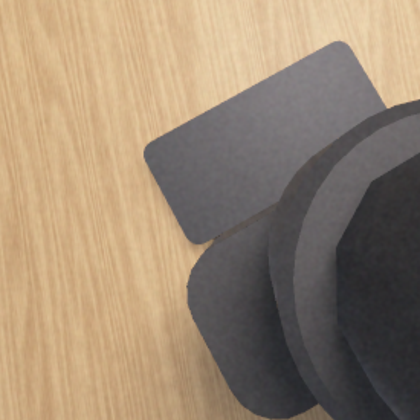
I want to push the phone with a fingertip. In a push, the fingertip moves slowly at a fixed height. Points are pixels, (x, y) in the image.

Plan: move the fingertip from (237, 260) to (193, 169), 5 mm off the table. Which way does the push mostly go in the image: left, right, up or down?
up

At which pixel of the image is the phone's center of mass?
(270, 140)

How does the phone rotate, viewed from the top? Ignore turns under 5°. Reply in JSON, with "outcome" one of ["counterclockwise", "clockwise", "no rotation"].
{"outcome": "clockwise"}
